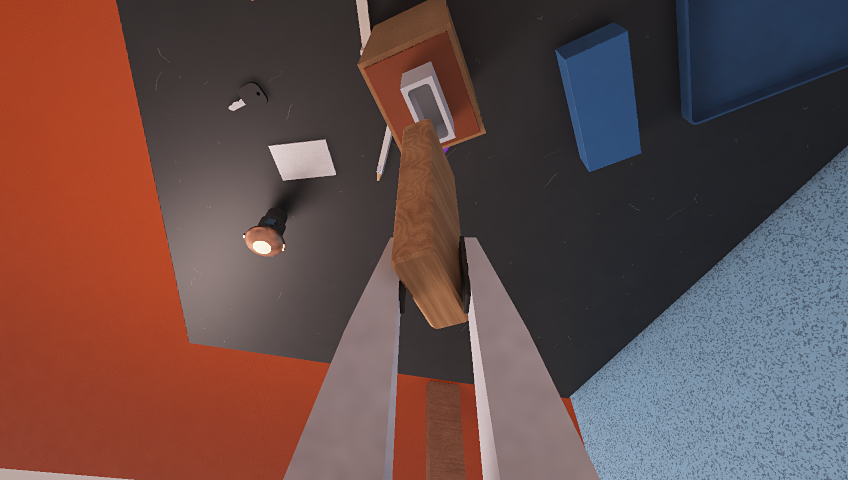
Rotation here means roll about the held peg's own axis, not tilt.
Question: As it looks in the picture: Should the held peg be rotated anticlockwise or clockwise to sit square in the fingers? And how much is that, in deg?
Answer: 22° clockwise
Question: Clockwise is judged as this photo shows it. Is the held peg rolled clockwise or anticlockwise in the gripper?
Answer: anticlockwise
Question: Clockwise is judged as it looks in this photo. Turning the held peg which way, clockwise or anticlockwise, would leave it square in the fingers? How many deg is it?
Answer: 22° clockwise
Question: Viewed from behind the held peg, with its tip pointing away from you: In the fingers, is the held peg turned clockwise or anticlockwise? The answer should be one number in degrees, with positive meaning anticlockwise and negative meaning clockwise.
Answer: 22
